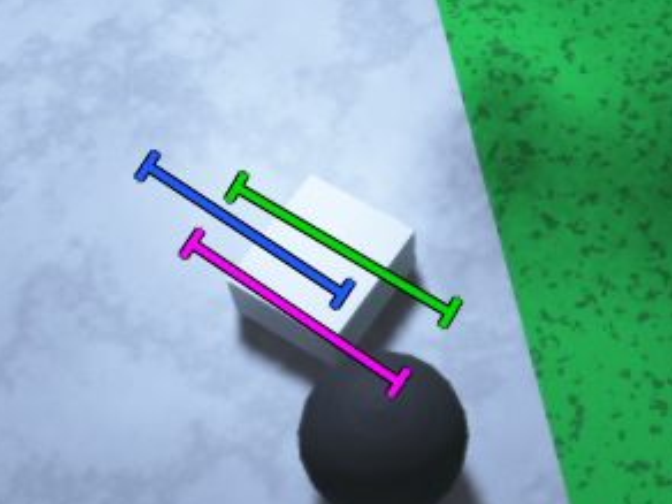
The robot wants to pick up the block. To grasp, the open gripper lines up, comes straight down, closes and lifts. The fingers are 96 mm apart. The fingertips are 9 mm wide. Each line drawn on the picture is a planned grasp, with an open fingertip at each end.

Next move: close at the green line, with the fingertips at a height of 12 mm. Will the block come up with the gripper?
Yes.
